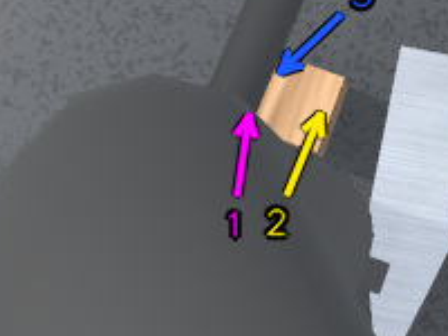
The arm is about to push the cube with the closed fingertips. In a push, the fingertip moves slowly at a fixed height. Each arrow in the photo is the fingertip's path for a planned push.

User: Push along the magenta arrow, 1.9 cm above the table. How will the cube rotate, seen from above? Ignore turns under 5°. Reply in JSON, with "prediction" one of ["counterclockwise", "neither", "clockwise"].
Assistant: {"prediction": "clockwise"}

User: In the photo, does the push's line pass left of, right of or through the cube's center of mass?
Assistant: Left of it

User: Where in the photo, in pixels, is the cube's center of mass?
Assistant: [296, 105]

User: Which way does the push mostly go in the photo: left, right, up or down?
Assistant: up

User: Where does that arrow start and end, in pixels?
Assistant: From [237, 194] to [248, 116]
